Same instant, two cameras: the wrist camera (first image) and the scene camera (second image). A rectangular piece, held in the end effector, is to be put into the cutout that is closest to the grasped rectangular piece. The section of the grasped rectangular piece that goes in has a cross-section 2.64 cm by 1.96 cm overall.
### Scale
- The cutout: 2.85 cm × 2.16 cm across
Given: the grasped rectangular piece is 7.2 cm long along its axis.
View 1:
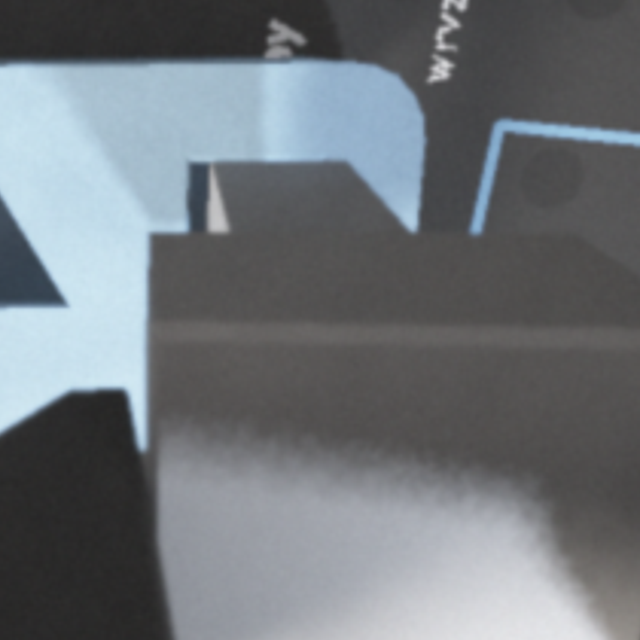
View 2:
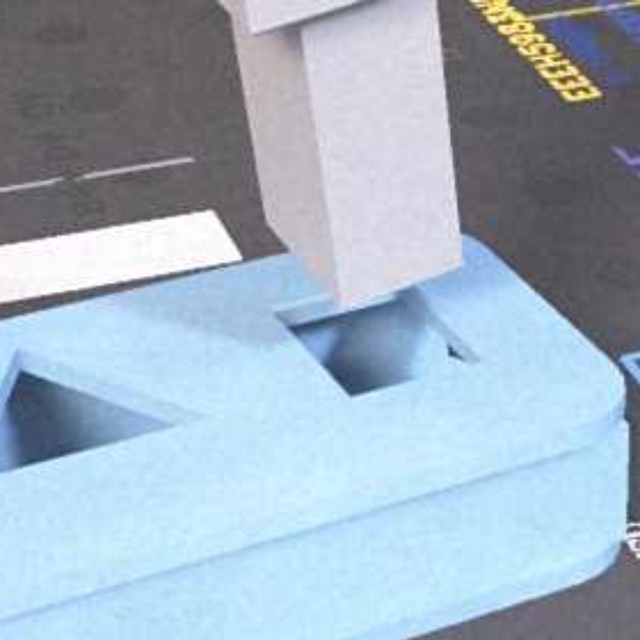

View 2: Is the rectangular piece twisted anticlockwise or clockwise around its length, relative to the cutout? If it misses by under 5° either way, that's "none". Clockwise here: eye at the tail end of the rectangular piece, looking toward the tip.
none
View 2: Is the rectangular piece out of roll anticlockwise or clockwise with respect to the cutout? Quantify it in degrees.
Anticlockwise, 1°
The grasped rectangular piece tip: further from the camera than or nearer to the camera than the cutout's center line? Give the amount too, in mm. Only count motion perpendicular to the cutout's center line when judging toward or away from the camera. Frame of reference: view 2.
Further, 3.0 mm
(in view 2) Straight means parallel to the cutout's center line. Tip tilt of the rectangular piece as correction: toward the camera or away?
As correction, the tip should be tilted 7° toward the camera.
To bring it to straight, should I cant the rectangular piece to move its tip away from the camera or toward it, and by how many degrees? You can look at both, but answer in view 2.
Tip toward the camera, 7°
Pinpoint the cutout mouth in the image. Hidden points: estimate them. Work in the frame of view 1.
[253, 245]
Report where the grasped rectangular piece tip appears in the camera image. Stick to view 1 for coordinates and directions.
[273, 244]
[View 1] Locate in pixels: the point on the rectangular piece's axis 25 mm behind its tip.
[299, 309]
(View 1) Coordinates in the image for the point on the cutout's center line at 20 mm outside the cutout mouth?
[284, 279]
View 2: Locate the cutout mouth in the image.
[377, 333]
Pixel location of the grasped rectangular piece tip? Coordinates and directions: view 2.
[363, 247]
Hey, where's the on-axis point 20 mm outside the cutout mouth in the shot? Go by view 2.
[371, 214]
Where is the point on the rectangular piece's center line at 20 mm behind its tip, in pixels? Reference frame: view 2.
[347, 132]
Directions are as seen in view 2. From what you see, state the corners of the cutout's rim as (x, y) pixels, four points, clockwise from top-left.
[273, 308], [401, 276], [484, 358], [351, 394]
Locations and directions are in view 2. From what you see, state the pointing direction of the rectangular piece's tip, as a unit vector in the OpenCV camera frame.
[0.03, 0.73, 0.68]
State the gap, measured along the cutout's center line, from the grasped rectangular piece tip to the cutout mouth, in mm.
12.9 mm
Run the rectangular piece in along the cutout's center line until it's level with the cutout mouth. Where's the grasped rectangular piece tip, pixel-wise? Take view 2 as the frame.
[367, 323]
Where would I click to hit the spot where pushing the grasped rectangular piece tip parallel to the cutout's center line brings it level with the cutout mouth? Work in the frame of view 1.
[253, 225]
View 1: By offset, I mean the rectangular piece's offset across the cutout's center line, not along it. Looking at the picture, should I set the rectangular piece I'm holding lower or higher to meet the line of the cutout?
lower
